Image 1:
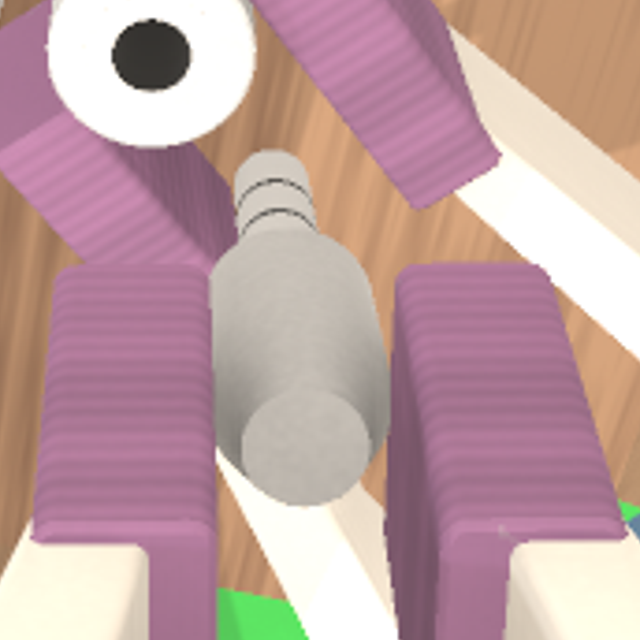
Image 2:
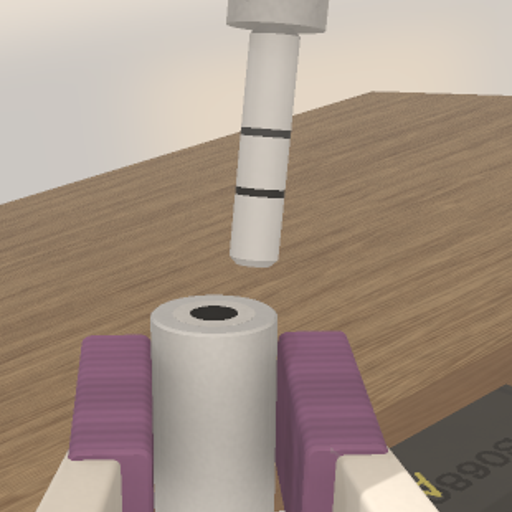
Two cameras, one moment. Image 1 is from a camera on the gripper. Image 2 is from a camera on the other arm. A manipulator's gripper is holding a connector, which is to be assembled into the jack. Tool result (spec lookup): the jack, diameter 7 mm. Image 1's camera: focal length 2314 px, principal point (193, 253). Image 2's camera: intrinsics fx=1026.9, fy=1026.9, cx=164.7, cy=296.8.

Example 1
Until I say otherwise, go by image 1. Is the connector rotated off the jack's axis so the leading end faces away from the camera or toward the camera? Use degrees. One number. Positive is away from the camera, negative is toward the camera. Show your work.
If it were straight, the connector would be seen about 28° from end-on
It's seen about 18° from end-on
Its tail end leans 28 - 18 = 10° toward the camera, so its leading end points away from the camera
So: +10
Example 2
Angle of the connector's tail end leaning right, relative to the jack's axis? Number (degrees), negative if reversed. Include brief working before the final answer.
Leading end at (271, 182)
50 mm back along its center line: (301, 419)
If it were straight, that would be at (296, 531)
The difference has a component of 6.2 px right
At about 15.31 px/mm, that's 6.2 / 15.31 = 0.4 mm
Its tail end leans asin(0.4 / 50) = 0° that way
So: 0
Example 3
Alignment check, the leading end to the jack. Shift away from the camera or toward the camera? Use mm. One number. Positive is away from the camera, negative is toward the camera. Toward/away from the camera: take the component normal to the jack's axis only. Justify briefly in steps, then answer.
Image 1: leading end at (271, 182), jack at (151, 55)
Image 2: leading end at (253, 264), jack at (213, 313)
Let g be the gap along the axis, d the offset away from image 1's camera, and s the offset to the right in image 1
s ≈ 10.0 mm
In image 1 it looks 10.4 mm out along the axis: 0.41 g + 0.91 d - 0.05 s = 10.4
In image 2 it looks 6.3 mm out along the axis: 0.95 g - 0.28 d - 0.16 s = 6.3
Solving: g = 10.5 mm, d = 7.3 mm
So: -7.3
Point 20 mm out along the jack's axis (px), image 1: (148, 159)
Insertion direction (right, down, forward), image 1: [0.00, -0.49, 0.87]
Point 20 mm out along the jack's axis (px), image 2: (213, 175)
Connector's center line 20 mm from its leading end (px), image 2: (267, 108)
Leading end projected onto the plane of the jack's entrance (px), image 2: (252, 340)
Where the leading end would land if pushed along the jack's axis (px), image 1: (267, 127)
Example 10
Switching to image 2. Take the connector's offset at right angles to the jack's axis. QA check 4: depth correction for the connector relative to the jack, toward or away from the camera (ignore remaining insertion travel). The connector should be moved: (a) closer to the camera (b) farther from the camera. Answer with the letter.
b
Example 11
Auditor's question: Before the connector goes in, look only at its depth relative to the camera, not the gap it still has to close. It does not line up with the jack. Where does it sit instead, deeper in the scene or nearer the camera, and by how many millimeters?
Nearer the camera, 11.2 mm
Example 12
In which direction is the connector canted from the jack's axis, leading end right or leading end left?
Left
